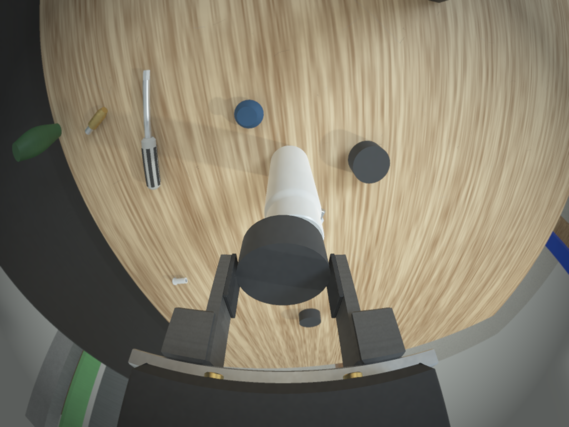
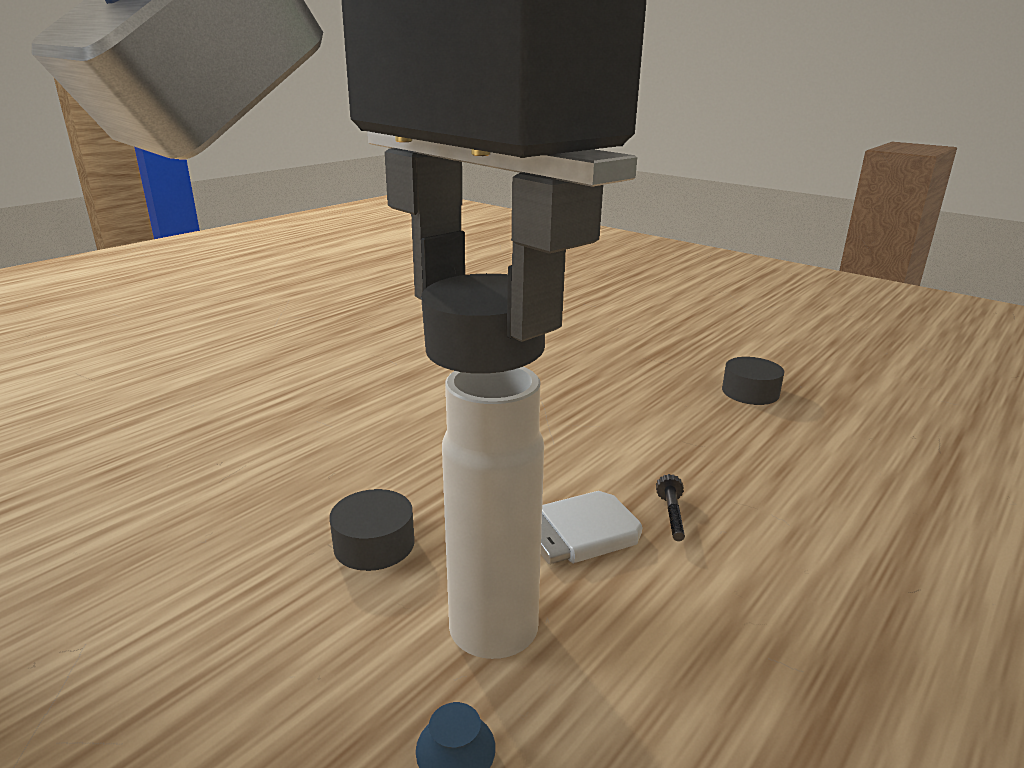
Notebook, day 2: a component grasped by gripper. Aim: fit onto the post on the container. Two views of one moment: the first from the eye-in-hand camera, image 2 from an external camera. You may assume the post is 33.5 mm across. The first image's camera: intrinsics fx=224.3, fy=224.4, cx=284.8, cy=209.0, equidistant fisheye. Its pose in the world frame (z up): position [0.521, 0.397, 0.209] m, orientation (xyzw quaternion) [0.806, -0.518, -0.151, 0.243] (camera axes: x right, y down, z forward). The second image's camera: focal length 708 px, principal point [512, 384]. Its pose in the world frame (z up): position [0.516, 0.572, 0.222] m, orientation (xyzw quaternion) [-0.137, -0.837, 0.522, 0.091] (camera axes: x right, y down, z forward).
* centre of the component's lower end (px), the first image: [283, 249]
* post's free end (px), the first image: [294, 239]
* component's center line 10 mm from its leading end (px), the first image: [283, 263]
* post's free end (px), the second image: [492, 380]
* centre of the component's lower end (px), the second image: [485, 347]
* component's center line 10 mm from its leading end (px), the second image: [484, 319]
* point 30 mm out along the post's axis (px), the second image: [492, 299]
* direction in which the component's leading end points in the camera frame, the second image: [0.02, 0.89, 0.46]
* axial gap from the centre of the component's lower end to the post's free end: 17 mm
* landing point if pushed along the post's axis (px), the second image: [485, 394]
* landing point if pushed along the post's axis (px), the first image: [283, 227]
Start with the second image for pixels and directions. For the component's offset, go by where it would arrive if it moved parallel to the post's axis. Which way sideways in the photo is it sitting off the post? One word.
left
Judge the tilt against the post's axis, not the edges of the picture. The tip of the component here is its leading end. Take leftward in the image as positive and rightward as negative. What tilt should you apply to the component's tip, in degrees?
2°
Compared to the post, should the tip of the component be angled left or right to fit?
Left.
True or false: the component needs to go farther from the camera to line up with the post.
True
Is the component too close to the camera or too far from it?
Too close
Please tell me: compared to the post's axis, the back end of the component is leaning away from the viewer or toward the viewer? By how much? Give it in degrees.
toward, 1 deg
